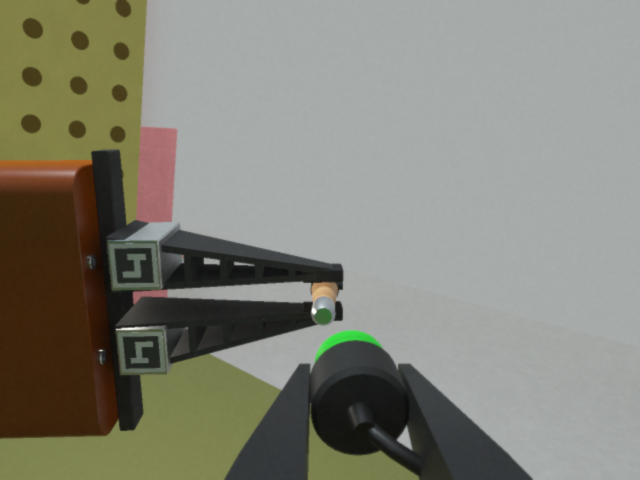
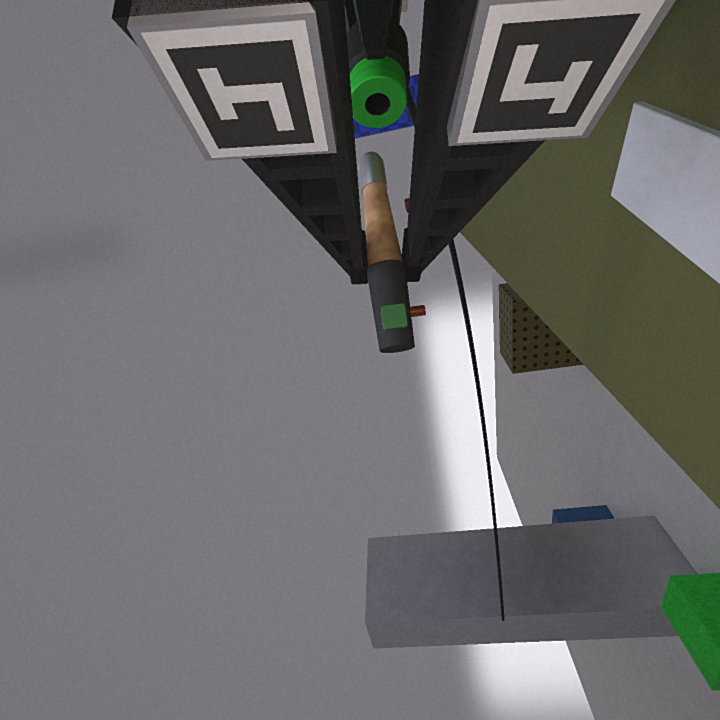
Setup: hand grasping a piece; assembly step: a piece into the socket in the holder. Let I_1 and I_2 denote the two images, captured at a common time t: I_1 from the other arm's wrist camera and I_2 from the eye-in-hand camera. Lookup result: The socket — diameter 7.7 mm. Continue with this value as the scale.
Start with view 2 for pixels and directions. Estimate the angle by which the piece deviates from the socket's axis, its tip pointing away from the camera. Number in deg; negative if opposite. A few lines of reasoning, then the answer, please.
Tip at [370, 158]
50 mm back along its center line: [393, 321]
If it were straight, that would be at [375, 319]
The difference has a component of 4.1 px further from the camera
At about 1.3 px/mm, that's 4.1 / 1.3 = 3.2 mm
Its tail end leans asin(3.2 / 50) = 4° that way, so its tip points nearer to the camera
Final answer: -4

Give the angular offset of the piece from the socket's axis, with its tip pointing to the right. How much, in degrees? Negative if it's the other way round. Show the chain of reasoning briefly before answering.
Tip at [370, 158]
50 mm back along its center line: [393, 321]
If it were straight, that would be at [375, 319]
The difference has a component of 18.0 px to the right
At about 3.8 px/mm, that's 18.0 / 3.8 = 4.7 mm
Its tail end leans asin(4.7 / 50) = 5° that way, so its tip points to the left
Final answer: -5

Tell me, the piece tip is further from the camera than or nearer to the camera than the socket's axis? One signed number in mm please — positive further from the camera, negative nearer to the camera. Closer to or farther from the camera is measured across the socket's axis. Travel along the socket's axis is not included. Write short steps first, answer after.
View 2: tip at [370, 158], socket at [377, 104]
View 1: tip at [323, 316], socket at [350, 363]
Let g be the gap along the axis, d the offset away from view 2's camera, and s the offset to the right in view 2
s ≈ -2.9 mm
In view 2 it looks 12.9 mm out along the axis: 0.67 g + 0.74 d + 0.01 s = 12.9
In view 1 it looks -5.2 mm across the axis (right is positive): 0.98 d - 0.21 s = -5.2
Solving: g = 25.8 mm, d = -5.9 mm
Final answer: -5.9
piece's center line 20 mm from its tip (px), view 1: [324, 299]
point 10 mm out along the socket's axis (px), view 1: [346, 346]
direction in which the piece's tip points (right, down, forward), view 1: [-0.02, 0.13, -0.99]
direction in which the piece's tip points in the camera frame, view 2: [-0.12, -0.97, 0.19]
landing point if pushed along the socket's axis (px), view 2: [367, 88]
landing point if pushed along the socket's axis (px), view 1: [327, 353]
